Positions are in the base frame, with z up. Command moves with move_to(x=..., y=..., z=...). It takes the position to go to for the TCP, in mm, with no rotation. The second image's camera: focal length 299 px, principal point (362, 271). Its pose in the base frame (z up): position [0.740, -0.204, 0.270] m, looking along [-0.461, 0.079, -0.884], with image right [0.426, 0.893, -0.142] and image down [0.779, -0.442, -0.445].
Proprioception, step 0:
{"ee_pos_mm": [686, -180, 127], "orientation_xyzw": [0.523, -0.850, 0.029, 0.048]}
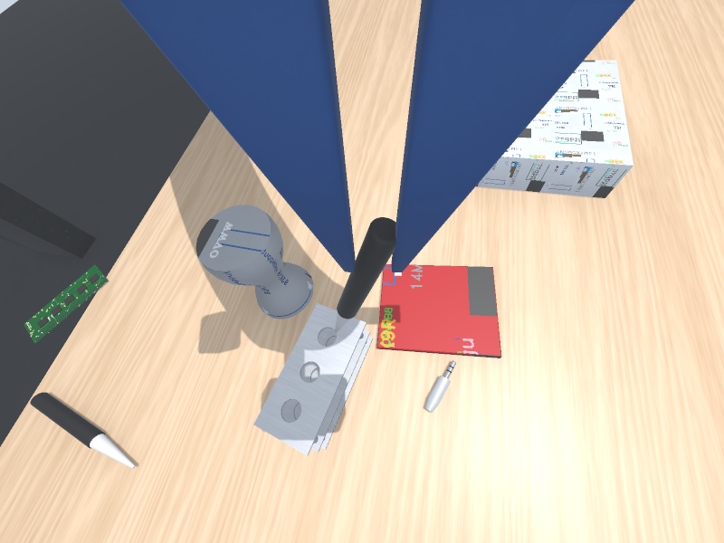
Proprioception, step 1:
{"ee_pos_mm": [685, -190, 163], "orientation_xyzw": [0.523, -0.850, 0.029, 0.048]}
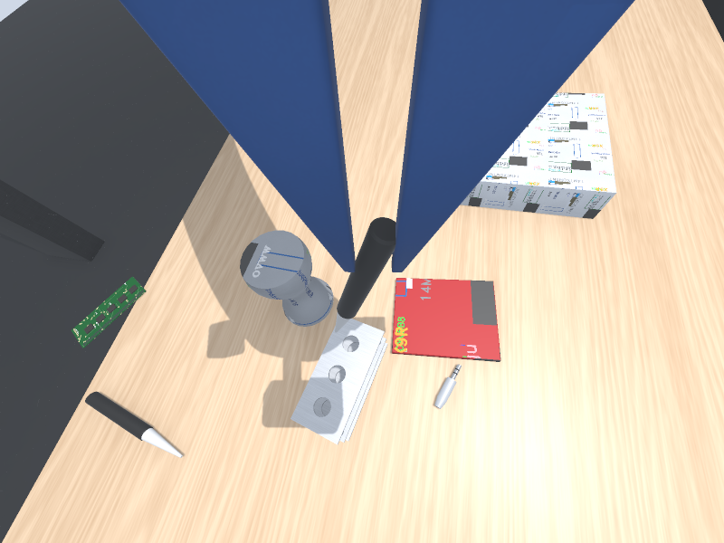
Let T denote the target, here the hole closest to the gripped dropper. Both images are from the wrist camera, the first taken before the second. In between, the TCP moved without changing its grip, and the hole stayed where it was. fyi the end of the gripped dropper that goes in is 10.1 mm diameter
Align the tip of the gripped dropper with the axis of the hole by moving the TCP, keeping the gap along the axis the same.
move_to(x=686, y=-187, z=163)

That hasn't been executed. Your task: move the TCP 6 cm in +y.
move_to(x=685, y=-130, z=163)

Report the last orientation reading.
[0.523, -0.850, 0.029, 0.048]
